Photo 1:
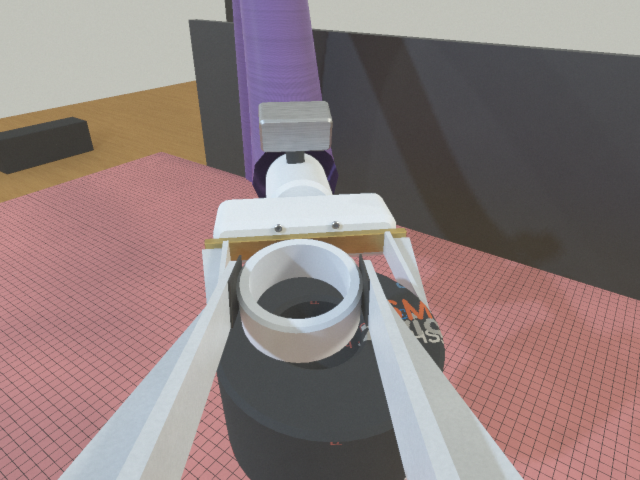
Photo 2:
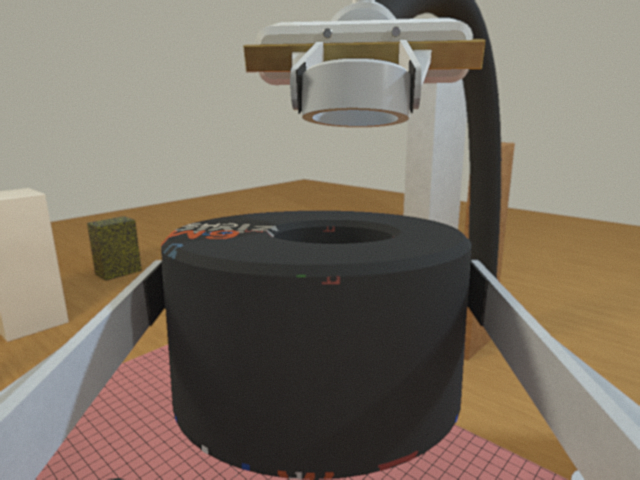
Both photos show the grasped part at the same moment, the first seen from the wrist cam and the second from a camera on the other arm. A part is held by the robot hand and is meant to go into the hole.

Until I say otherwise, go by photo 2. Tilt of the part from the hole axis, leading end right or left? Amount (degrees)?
Left, 1°
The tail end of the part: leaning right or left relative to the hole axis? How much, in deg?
Right, 1°
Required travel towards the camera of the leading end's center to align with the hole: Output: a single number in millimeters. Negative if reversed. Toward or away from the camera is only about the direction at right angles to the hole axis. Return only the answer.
24.7
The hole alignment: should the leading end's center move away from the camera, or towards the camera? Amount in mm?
Towards, 24.7 mm
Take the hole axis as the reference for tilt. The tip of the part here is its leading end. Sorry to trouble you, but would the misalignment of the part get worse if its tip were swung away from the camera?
No
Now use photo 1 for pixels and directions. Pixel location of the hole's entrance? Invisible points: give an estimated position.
(316, 328)
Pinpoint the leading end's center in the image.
(301, 311)
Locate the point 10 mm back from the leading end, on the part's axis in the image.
(300, 289)
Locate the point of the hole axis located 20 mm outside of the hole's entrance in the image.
(317, 291)
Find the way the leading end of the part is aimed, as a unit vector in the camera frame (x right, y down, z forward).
[-0.01, 0.75, 0.66]
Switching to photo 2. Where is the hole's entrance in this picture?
(333, 230)
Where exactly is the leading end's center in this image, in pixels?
(355, 118)
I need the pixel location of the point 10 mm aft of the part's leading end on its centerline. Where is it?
(355, 88)
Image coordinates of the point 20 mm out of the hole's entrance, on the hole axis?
(333, 163)
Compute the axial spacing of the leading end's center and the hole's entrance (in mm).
34.2 mm
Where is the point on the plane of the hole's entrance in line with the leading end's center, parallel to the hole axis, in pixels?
(353, 218)
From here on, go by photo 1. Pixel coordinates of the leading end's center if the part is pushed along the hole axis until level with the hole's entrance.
(302, 381)
